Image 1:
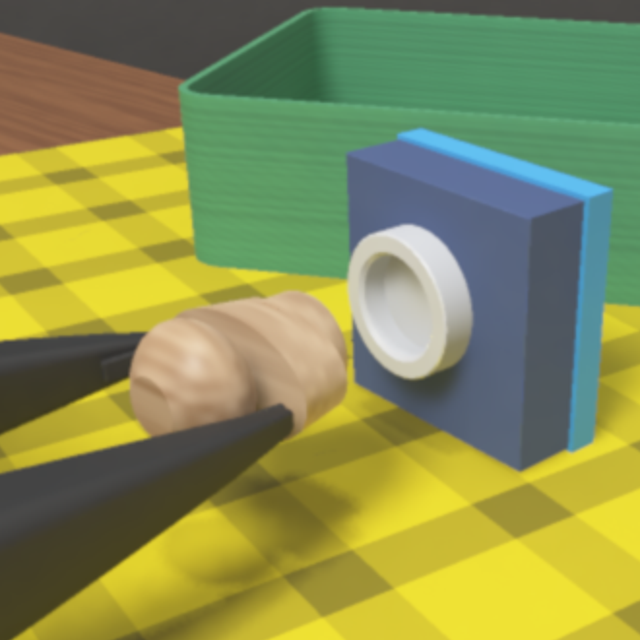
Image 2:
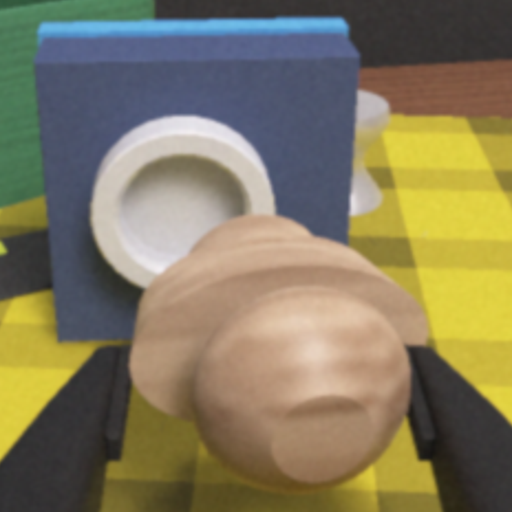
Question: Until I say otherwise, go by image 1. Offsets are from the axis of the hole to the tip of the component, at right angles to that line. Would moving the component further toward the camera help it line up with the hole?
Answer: No
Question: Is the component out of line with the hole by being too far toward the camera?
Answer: Yes
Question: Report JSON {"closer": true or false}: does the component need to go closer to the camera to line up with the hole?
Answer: {"closer": false}
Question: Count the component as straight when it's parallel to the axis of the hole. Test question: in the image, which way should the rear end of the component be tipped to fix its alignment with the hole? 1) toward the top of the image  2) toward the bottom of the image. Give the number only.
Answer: 1
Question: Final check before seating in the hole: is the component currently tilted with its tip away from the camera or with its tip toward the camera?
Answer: It is tilted with its tip 6° away from the camera.
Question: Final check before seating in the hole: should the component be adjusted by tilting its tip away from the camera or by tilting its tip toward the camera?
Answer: It should be adjusted by tilting its tip 6° toward the camera.
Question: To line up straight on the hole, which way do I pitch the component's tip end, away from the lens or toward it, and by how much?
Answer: Toward the lens, 6°
